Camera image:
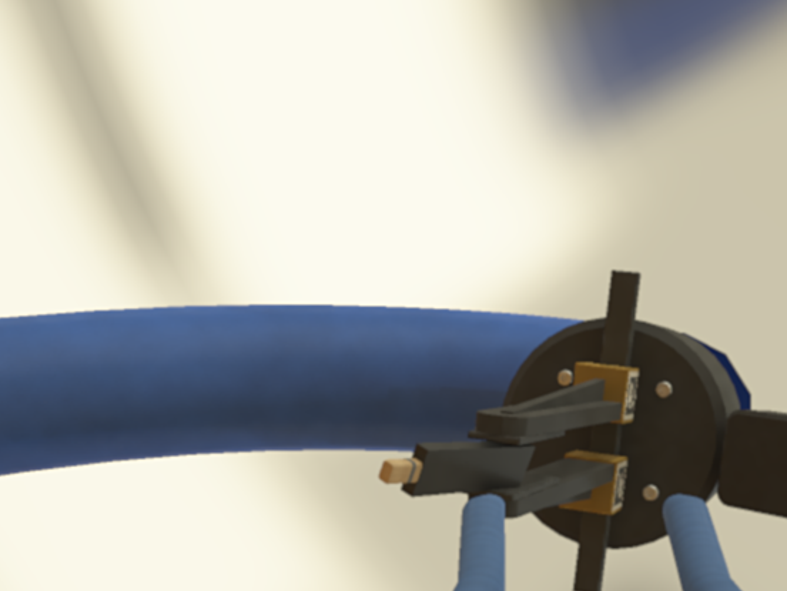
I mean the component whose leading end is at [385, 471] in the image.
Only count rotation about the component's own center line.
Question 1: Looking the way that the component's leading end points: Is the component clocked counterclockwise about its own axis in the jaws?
Yes
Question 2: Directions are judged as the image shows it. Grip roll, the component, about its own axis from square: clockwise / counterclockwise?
Clockwise
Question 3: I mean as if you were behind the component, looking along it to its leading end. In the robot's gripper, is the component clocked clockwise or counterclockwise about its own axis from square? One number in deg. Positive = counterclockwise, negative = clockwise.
17.1
